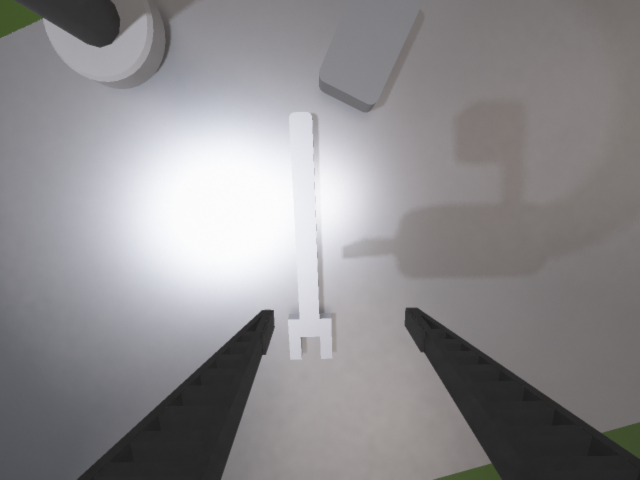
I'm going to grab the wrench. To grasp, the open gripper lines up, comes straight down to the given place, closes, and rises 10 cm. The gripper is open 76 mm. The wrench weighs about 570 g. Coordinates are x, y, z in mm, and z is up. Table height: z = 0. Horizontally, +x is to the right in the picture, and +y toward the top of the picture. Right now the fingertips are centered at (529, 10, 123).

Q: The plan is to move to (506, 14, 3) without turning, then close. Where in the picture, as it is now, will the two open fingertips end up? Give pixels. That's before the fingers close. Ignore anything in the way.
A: (271, 256) and (344, 255)

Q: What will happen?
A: It's held firmly, and lifts cleanly.
